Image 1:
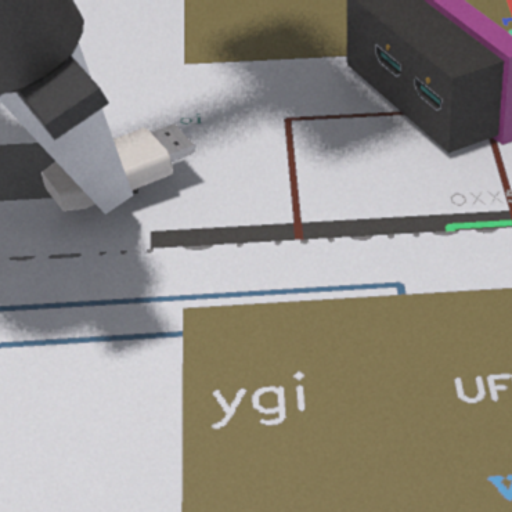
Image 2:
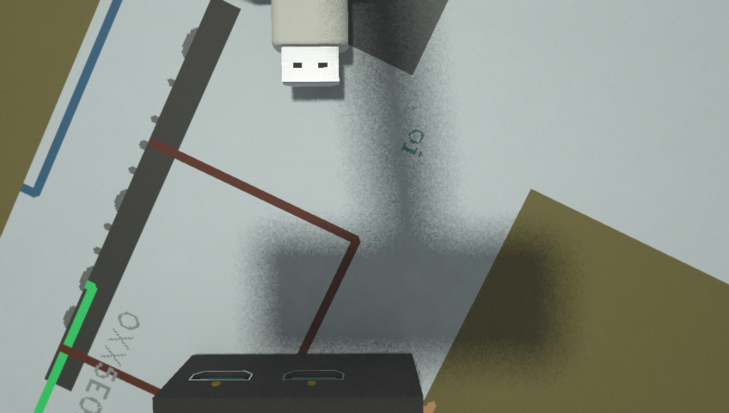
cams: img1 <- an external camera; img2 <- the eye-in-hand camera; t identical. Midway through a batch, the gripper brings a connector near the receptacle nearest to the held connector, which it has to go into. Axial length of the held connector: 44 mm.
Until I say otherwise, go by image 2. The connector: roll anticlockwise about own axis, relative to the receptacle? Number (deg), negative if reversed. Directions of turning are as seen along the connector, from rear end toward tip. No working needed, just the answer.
+1
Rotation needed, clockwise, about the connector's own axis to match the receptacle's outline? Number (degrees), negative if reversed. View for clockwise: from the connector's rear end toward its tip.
+1
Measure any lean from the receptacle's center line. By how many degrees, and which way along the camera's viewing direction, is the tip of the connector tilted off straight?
3° toward the camera
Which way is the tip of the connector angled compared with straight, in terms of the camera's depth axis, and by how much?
Toward the camera, 3°
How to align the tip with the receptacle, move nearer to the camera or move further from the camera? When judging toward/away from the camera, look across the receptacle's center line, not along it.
Nearer
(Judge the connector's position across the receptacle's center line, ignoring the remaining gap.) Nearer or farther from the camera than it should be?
farther
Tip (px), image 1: [185, 139]
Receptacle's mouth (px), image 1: [388, 61]
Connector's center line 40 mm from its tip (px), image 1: [64, 186]
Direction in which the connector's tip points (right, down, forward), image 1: [0.85, -0.40, 0.34]
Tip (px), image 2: [311, 84]
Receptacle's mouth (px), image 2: [314, 374]
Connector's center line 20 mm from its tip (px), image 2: [310, 4]
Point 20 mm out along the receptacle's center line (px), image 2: [312, 297]
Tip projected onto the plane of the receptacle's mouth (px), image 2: [316, 368]
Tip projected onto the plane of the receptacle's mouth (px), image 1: [387, 73]
